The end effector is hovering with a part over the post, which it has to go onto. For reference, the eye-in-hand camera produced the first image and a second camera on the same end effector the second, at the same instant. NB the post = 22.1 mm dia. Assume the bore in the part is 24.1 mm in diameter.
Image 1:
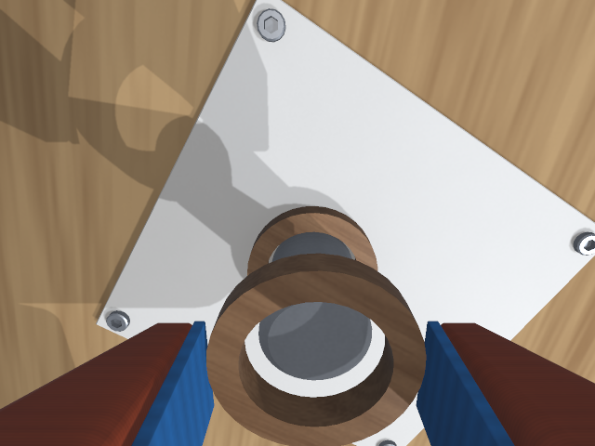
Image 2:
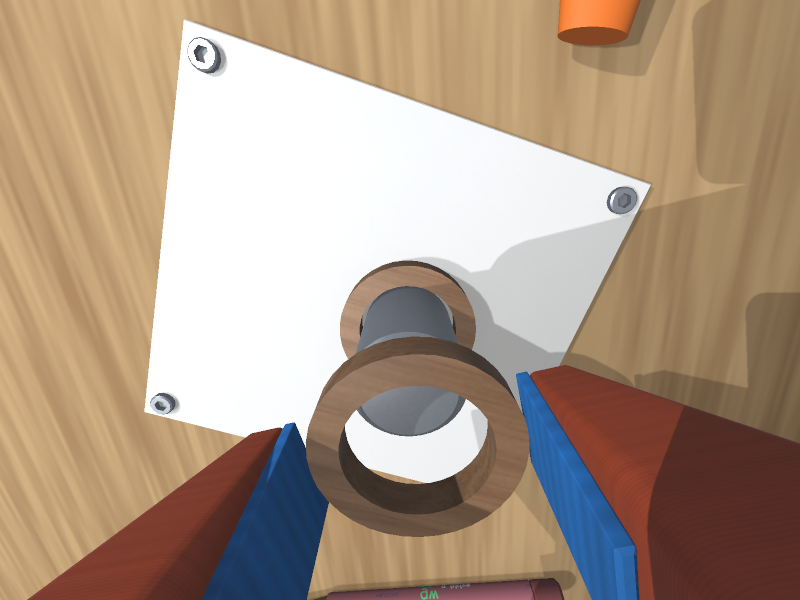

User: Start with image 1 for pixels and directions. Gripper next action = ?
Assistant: Shift the part 3.8 mm further from the camera. Then guide it straight on.
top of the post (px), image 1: (315,342)
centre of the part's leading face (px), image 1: (314,342)
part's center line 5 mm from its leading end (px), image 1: (315,363)
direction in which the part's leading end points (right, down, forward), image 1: [0.00, -0.34, 0.94]
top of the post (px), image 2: (408,392)
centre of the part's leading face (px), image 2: (416,427)
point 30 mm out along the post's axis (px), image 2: (411,559)
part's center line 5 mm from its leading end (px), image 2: (417,448)
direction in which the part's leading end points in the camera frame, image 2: [0.00, -0.32, 0.95]
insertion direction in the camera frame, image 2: [0.00, -0.32, 0.95]
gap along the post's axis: 5.0 mm
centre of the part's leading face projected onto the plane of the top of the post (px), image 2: (415,409)
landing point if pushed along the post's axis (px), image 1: (314,325)
